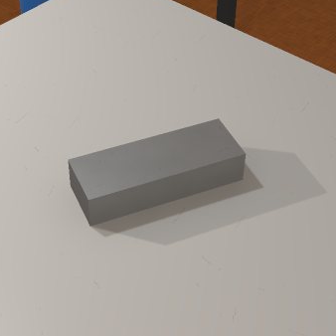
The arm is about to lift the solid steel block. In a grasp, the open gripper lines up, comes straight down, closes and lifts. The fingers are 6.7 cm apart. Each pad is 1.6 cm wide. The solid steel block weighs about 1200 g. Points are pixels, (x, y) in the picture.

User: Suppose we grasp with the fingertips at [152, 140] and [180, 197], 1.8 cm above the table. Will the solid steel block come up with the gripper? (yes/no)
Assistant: yes
